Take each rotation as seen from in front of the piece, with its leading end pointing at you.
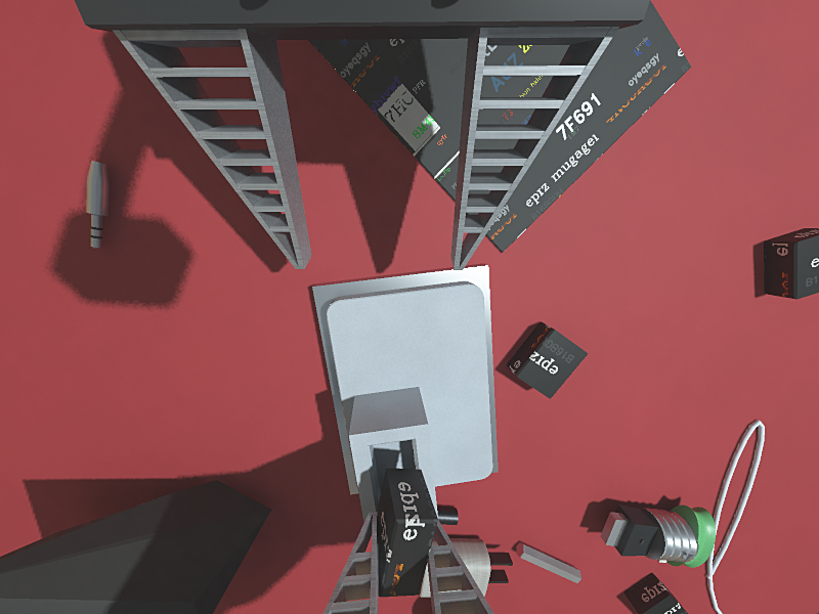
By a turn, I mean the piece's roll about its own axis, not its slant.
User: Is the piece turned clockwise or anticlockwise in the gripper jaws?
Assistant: anticlockwise
